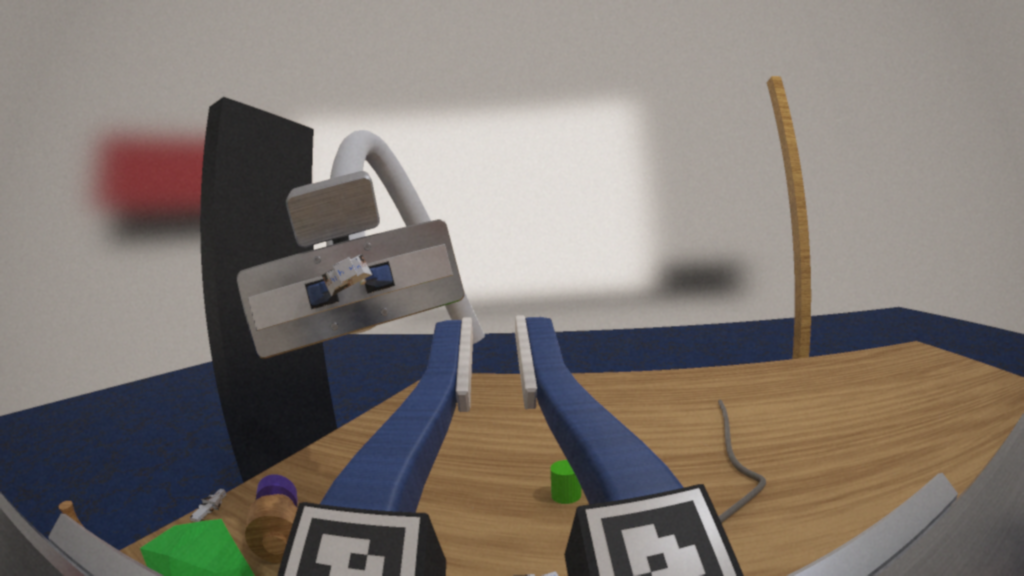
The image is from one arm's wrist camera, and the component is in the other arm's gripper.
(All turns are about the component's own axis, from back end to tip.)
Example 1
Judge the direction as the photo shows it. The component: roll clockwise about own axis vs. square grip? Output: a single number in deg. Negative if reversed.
-12.3
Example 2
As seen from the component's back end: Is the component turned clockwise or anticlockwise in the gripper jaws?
clockwise
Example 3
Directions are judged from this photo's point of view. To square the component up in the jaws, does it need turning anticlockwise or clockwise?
clockwise
